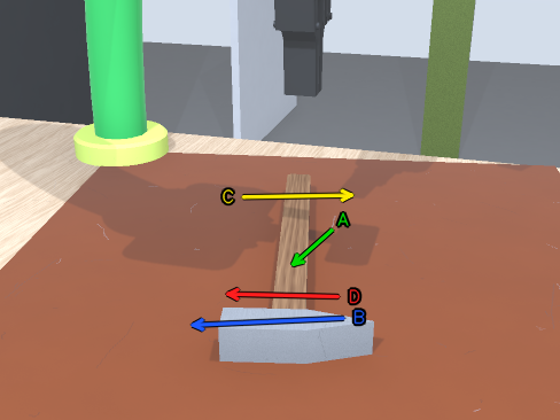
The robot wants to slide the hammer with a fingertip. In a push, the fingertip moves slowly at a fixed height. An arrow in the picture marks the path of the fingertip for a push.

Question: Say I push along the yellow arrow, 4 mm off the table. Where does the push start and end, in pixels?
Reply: From [243, 197] to [351, 195]

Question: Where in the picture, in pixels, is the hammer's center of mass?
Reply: [284, 317]

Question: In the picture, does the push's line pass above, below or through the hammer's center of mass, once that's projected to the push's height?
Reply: Above it

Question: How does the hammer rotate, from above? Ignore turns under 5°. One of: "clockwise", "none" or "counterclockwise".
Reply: clockwise
